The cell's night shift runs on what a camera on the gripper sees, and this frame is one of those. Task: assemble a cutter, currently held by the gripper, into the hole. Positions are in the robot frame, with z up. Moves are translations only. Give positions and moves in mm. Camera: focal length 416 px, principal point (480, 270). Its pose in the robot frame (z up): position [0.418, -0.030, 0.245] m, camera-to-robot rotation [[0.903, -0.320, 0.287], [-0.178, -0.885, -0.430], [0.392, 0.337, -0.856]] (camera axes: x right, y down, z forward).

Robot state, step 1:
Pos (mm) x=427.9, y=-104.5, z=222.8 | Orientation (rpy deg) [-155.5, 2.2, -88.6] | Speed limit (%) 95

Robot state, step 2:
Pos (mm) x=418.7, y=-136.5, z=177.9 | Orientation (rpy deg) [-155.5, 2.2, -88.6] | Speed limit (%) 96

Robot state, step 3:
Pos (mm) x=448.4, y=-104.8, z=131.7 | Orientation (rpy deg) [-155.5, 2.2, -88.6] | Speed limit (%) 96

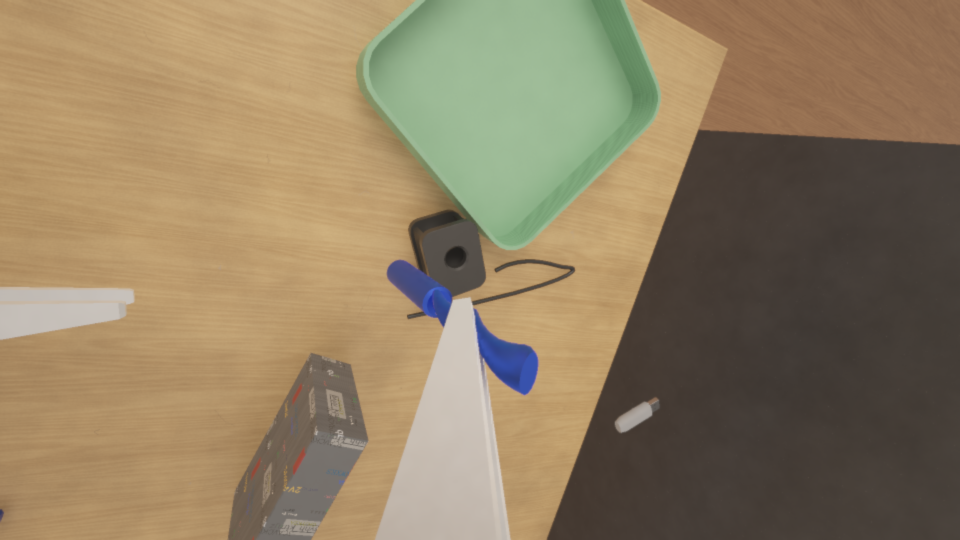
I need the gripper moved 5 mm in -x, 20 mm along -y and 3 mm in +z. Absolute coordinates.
x=443.4, y=-124.8, z=134.7
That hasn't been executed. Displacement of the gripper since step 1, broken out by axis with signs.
x=20.5, y=-0.3, z=-91.1
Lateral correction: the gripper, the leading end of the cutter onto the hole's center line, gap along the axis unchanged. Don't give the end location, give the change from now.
x=37.5, y=-16.3, z=0.0
